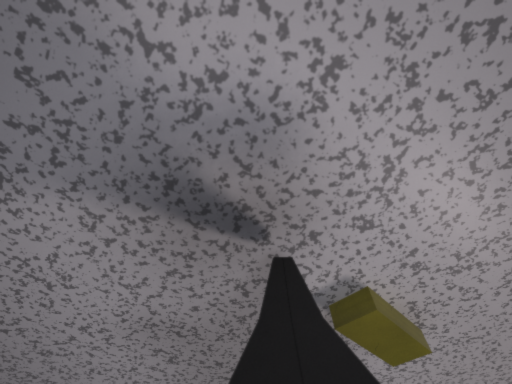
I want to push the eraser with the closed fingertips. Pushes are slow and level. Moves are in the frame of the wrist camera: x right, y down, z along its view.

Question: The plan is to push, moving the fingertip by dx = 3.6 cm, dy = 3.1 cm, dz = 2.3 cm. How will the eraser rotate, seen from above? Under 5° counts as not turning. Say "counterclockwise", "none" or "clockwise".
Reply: none
